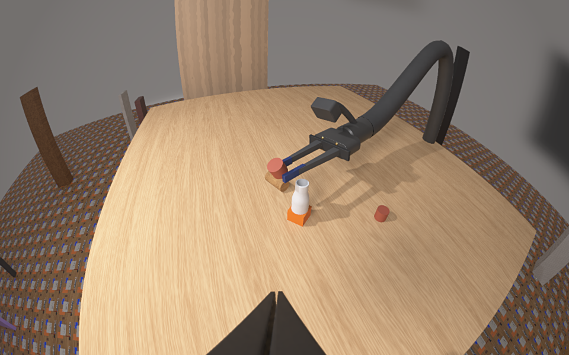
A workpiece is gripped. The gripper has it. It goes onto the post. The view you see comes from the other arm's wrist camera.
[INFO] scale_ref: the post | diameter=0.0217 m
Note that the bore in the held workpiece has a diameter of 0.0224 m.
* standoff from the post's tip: 13.7 mm
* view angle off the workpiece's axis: 40°
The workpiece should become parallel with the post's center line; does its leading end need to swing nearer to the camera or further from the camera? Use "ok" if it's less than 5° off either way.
nearer
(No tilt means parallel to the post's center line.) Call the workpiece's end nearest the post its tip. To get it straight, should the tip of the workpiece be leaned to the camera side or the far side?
Lean it 21° to the camera side.
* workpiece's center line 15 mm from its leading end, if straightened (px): [280, 164]
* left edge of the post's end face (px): [295, 182]
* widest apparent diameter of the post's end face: 13 px
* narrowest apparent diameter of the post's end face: 8 px
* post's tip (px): [302, 182]
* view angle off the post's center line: 50°
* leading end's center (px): [280, 172]
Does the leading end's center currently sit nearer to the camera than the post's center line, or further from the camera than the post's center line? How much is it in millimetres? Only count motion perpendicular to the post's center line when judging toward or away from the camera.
Hard to tell from this view: somewhere between 3.0 mm nearer and 8.0 mm further. A closer look or another angle would help.
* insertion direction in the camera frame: [-0.03, 0.79, 0.62]
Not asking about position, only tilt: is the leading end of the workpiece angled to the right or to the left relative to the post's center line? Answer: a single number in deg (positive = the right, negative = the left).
22
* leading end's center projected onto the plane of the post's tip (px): [280, 179]
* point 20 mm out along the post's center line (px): [303, 172]
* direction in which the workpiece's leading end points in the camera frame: [0.37, 0.50, 0.79]
